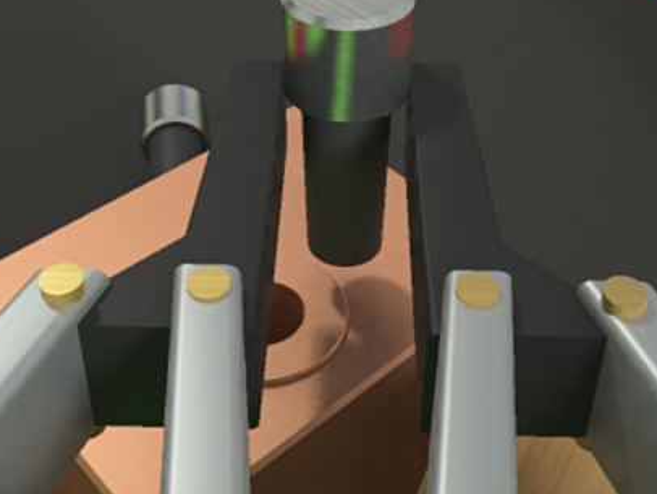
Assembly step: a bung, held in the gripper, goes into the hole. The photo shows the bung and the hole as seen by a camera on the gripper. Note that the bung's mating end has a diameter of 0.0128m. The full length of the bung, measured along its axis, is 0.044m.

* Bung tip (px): (344, 241)
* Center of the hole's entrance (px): (262, 312)
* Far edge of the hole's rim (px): (262, 281)
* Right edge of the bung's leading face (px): (381, 240)
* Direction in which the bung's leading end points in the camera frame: [-0.01, 0.84, 0.54]
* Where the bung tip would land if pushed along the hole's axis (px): (345, 275)
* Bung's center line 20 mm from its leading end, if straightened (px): (343, 140)
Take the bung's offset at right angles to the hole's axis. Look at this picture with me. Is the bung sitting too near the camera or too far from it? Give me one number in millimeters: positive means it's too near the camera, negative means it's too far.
-7.1 mm
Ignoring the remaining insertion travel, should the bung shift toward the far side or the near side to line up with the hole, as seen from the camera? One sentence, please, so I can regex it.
It should shift toward the near side.
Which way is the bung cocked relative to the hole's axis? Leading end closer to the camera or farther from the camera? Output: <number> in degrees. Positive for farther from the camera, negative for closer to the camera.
-2
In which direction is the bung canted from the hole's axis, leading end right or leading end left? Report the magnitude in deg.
1 deg left
